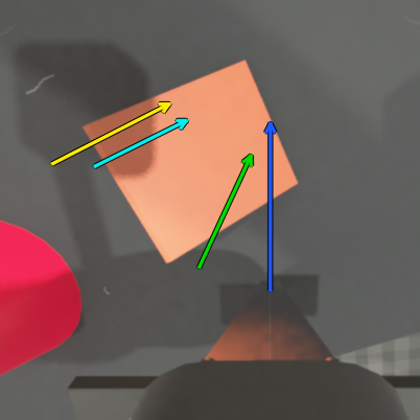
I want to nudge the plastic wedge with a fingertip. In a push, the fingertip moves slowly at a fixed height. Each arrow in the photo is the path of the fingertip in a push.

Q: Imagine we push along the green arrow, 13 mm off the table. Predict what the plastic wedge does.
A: It slides, and turns counterclockwise by about 35° (seen from above).
